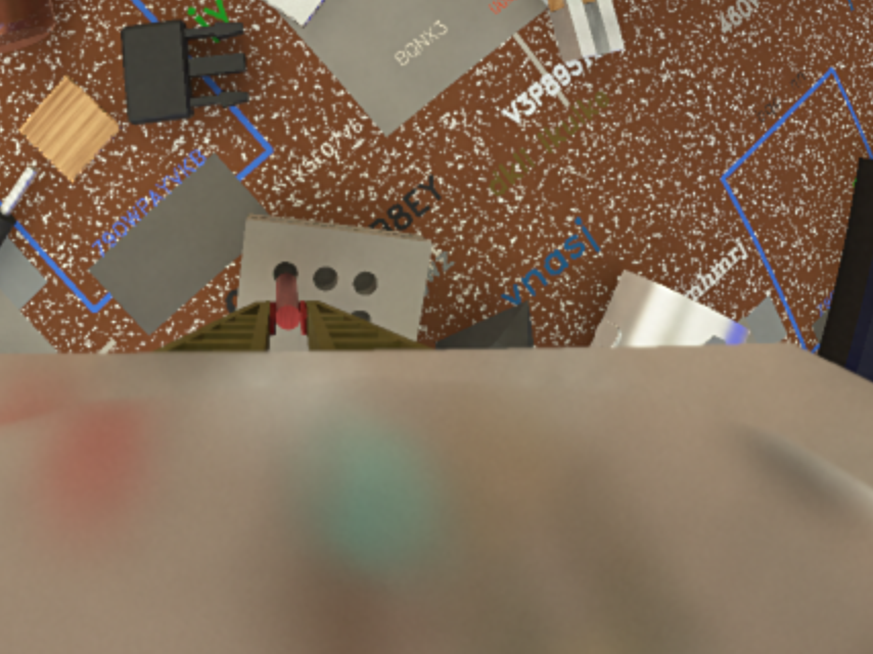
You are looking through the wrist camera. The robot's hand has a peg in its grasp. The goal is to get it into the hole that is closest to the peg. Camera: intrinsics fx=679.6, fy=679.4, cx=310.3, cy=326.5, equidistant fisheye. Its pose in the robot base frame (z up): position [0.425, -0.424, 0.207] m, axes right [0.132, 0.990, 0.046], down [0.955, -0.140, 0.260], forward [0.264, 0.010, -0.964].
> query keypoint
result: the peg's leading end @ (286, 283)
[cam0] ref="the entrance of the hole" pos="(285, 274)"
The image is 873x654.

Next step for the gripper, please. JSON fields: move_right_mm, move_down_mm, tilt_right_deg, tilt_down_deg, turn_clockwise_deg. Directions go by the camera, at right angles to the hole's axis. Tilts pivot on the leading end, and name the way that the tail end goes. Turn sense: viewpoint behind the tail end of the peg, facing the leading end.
{"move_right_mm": -0.3, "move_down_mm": -2.5, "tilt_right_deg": 0, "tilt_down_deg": 0, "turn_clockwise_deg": 0}

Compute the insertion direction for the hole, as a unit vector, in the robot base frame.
[0.00, 0.00, -1.00]

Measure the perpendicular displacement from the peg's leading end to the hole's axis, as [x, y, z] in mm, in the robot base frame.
[-2.6, 0.1, 0.0]
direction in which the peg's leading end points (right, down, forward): [-0.04, -0.26, 0.97]

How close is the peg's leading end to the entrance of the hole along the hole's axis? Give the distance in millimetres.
Unclear when looking along the axis: probably 0 to 7 mm. A side view would settle it.
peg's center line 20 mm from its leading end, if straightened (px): (287, 298)
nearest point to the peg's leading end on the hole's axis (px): (285, 274)
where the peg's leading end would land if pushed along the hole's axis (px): (286, 282)
